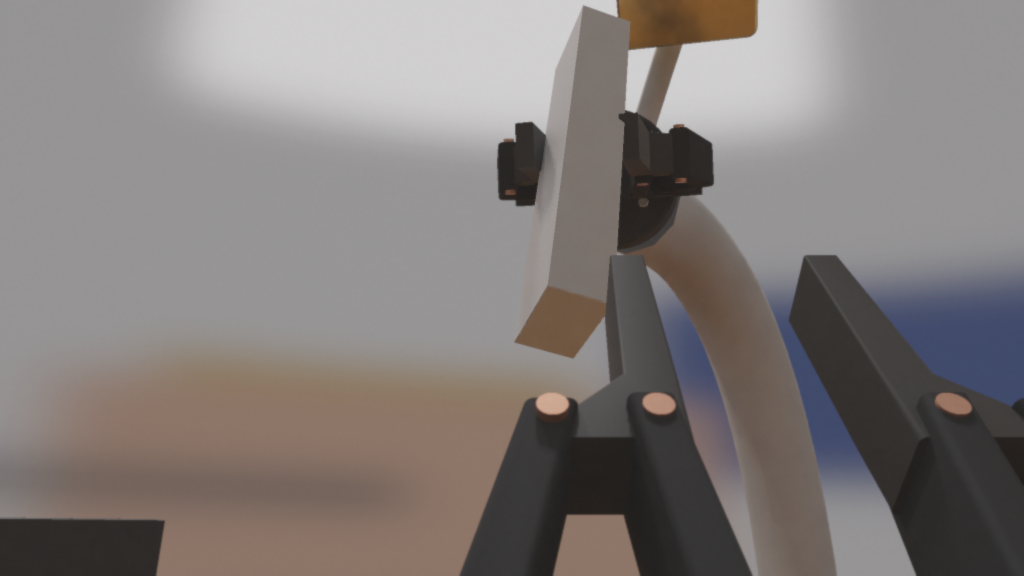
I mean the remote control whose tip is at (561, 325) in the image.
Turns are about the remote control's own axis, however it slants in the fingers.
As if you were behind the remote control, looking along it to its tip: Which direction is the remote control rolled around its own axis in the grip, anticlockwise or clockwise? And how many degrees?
28.5 degrees anticlockwise
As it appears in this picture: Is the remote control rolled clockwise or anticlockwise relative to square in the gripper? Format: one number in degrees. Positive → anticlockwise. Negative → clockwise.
-28.5
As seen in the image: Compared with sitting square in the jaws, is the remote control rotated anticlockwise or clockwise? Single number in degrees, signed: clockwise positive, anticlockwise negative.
28.5
